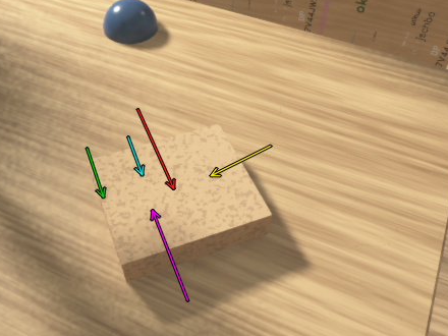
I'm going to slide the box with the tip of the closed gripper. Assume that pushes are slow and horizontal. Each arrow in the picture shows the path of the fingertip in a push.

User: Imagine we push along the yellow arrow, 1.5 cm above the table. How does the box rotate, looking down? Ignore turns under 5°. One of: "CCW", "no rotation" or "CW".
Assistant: no rotation
